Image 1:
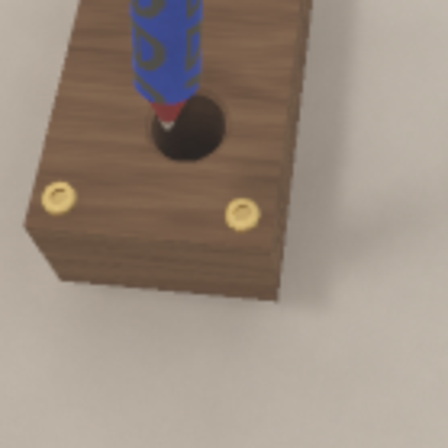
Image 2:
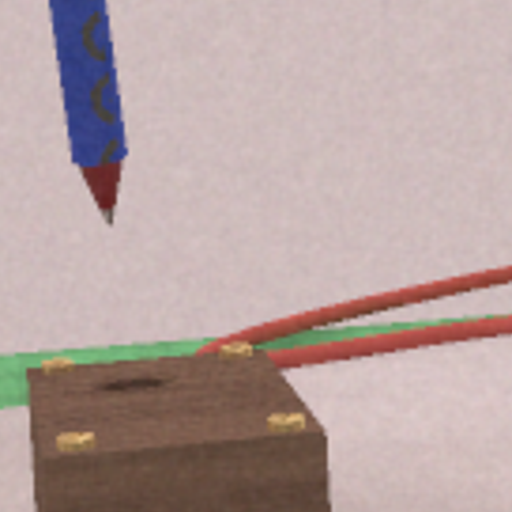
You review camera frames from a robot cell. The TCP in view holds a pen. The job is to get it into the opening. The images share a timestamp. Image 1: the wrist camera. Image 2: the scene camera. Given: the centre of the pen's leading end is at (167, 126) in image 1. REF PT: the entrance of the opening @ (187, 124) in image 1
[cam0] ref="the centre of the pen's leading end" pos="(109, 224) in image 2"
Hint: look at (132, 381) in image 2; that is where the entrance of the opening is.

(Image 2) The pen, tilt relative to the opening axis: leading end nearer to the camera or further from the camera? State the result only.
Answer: Further

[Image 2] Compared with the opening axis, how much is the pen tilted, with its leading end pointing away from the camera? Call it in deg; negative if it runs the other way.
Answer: +12

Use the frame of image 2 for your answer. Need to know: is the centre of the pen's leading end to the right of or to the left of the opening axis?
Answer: Left

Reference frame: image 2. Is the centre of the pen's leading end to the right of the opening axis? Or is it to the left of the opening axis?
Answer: Left

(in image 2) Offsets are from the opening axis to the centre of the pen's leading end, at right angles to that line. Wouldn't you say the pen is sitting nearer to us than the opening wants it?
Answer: No

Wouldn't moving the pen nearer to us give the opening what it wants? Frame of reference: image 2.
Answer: Yes

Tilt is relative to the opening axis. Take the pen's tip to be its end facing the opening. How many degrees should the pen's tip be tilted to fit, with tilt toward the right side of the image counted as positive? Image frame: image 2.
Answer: -4°
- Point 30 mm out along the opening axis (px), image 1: (167, 47)
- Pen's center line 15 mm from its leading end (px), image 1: (167, 68)
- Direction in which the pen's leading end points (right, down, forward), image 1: [-0.08, 0.68, 0.73]
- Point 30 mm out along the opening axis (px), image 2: (122, 211)
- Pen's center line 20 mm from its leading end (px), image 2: (94, 118)
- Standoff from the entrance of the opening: 26 mm
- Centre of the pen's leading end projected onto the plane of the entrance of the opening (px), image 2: (118, 370)
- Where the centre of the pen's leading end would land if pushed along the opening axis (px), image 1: (186, 188)
